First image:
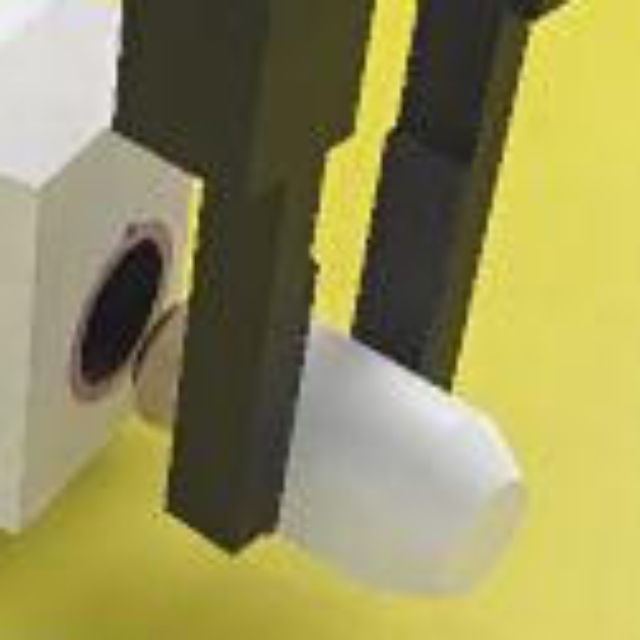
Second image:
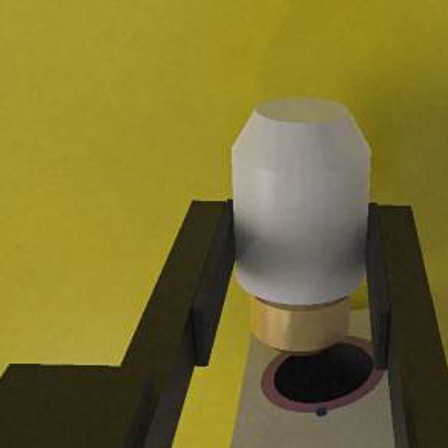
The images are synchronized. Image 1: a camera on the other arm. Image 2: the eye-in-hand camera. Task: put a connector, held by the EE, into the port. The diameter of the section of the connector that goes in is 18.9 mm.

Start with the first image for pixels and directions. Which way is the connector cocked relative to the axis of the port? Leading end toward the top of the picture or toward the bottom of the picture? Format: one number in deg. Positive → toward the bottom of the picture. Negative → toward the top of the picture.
-8
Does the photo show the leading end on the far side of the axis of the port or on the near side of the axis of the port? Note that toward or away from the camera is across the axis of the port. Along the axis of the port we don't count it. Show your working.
The first image: leading end at (169, 346), port at (121, 312)
The second image: leading end at (300, 336), port at (323, 371)
Let g be the gap along the axis, d the offset away from the first image's camera, and s the offset downward in the first image
s ≈ 1.6 mm
In the first image it looks 6.9 mm out along the axis: 0.93 g + 0.36 d = 6.9
In the second image it looks -2.8 mm across the axis (right is positive): -0.63 d + 0.77 s = -2.8
Solving: g = 4.9 mm, d = 6.4 mm
Answer: far side
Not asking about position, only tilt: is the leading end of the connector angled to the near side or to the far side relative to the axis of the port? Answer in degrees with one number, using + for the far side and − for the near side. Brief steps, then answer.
If it were straight, the connector would be seen about 71° from end-on
It's seen about 62° from end-on
Its tail end leans 71 - 62 = 9° to the near side, so its leading end points to the far side
Answer: +9
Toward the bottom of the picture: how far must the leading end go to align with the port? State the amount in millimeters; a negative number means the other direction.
-1.6
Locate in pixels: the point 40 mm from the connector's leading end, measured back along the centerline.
(446, 517)
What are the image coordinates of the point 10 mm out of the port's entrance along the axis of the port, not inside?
(195, 343)
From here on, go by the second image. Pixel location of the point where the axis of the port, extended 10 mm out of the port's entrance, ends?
(313, 326)
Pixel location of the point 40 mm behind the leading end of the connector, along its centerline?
(301, 137)
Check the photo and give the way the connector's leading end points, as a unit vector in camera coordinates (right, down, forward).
[-0.02, 0.90, 0.43]
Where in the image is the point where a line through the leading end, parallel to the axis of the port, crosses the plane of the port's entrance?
(305, 357)
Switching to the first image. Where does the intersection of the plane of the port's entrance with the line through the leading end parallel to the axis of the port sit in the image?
(133, 331)
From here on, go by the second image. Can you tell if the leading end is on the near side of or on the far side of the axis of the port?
far side
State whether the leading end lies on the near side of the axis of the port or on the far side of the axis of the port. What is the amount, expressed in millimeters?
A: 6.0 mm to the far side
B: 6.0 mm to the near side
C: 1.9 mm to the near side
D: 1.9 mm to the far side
A
